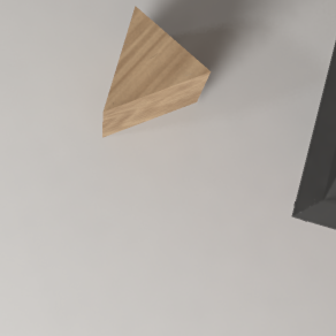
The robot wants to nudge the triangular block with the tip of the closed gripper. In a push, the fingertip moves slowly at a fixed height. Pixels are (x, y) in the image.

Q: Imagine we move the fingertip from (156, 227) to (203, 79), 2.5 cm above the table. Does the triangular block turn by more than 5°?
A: Yes
